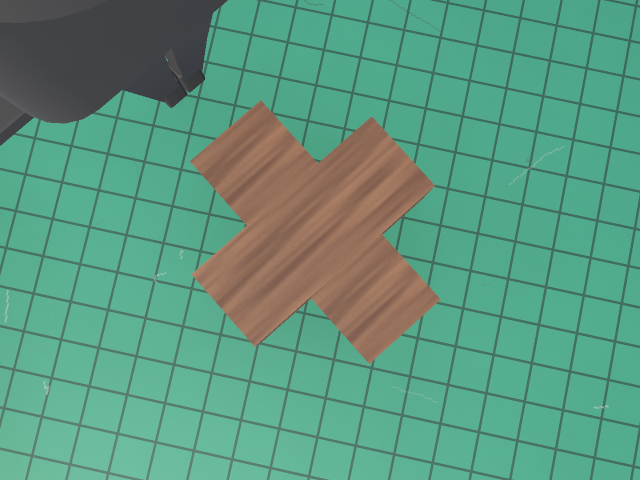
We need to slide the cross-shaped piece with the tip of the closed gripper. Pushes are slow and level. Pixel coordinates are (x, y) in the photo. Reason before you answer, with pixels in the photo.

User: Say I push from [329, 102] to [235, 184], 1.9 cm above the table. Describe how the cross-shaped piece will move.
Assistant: Center of mass: [314, 234]
Looking along the push, its line passes 2.9 cm right of the center of mass.
Pushing on the right turns it counterclockwise.
Answer: It slides, and turns counterclockwise by about 35° (seen from above).
